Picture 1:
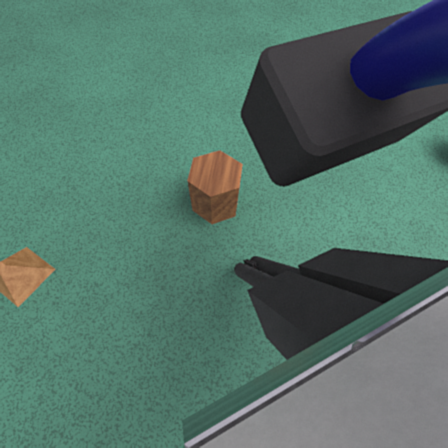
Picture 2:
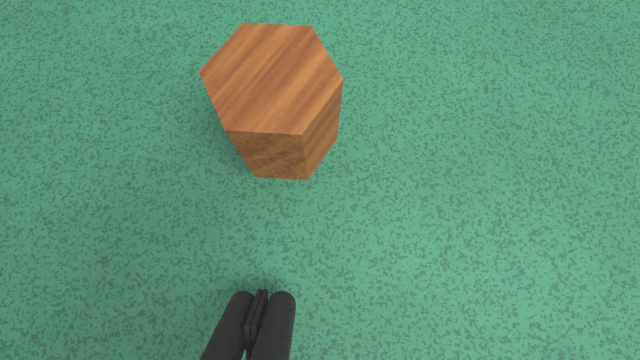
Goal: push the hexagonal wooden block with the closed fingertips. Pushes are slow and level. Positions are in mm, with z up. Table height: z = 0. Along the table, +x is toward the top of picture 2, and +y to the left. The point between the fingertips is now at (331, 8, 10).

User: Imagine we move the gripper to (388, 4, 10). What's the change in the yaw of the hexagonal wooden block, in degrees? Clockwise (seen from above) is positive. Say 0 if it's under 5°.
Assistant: 0

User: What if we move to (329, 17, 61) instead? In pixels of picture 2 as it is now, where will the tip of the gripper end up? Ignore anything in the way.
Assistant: (147, 340)

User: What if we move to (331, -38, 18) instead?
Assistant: (421, 305)
